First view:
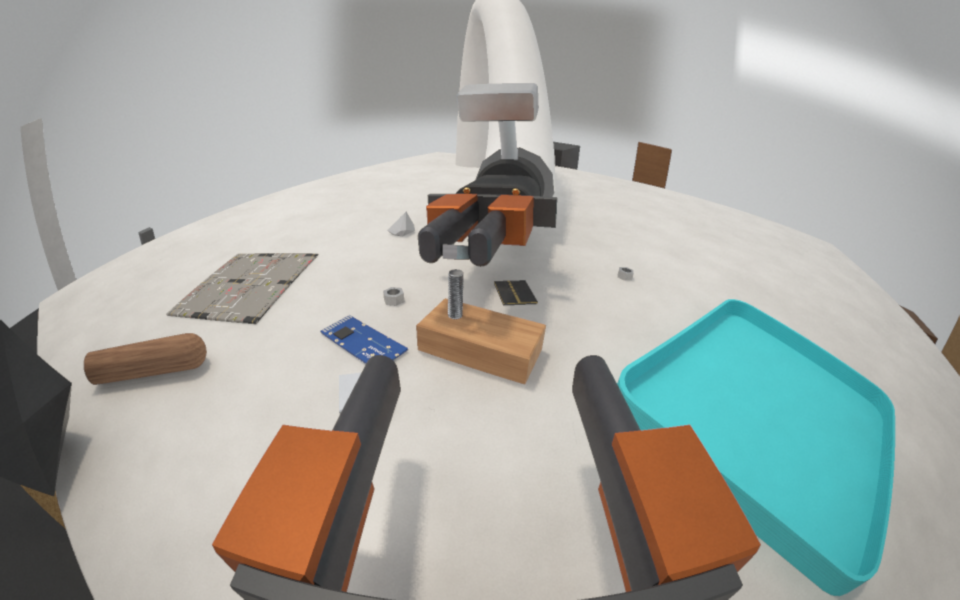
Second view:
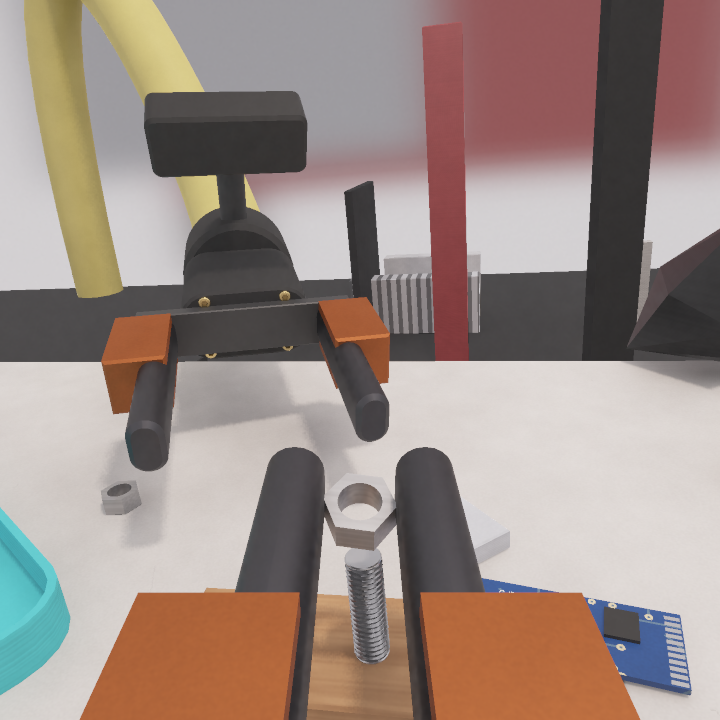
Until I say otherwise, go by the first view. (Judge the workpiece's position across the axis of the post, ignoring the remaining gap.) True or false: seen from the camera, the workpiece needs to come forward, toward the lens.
False
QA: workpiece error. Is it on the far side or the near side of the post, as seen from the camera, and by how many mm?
Near side, 1.1 mm
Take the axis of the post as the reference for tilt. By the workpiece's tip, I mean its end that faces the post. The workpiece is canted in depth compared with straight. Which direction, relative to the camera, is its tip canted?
Toward the camera
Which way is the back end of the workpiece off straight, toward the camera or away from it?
Away from the camera, by 20°.
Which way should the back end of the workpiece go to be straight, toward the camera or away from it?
Toward the camera, by 20°.
